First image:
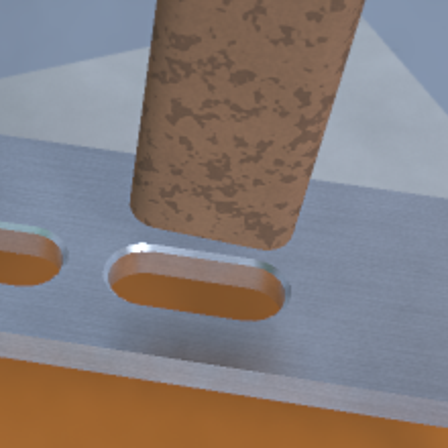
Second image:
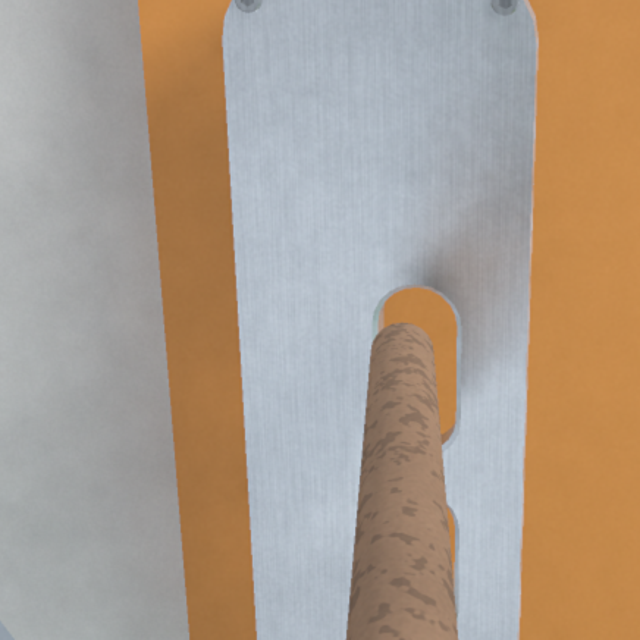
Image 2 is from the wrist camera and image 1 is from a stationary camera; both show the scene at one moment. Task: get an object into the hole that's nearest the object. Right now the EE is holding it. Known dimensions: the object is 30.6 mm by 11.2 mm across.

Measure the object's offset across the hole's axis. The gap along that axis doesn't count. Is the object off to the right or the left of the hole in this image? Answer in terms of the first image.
The right
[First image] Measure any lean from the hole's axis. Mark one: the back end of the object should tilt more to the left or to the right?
left
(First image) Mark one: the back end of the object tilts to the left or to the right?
right
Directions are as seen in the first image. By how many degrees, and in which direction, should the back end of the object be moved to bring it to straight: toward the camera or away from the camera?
10°, away from the camera
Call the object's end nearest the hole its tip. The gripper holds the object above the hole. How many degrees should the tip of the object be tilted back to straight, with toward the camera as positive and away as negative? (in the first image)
+10°
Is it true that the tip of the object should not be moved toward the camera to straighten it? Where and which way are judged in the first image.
No
